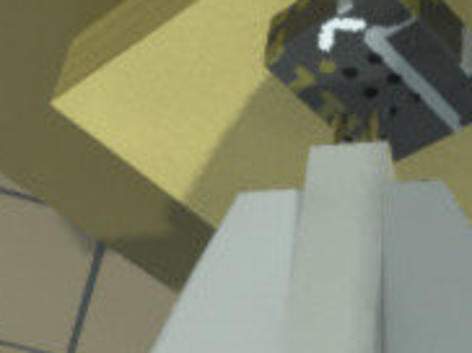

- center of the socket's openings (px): [382, 86]
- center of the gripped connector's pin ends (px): [362, 138]
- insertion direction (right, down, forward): [0.07, -0.78, 0.63]
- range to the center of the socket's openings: 12.3 cm
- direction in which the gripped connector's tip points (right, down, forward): [0.07, -0.78, 0.63]
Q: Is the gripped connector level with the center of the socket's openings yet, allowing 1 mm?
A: no
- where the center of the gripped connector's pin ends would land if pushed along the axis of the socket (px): [367, 91]
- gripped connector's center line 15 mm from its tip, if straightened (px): [352, 245]
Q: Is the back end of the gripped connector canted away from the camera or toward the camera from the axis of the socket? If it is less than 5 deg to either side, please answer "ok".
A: ok
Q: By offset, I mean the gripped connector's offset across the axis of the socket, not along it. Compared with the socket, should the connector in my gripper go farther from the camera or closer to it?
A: It should go closer to the camera.
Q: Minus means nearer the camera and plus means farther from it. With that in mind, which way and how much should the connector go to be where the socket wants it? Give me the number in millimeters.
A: -0.8 mm
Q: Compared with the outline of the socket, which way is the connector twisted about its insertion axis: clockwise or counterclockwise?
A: It's twisted clockwise.
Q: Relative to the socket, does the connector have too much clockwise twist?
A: Yes.
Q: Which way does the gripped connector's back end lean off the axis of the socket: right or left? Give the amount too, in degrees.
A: 0 deg
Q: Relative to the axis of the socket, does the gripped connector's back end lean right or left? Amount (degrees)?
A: 0 deg
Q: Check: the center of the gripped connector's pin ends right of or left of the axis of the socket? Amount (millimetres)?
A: left, 1.7 mm
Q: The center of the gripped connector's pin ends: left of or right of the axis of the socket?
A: left
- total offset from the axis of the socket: 1.9 mm
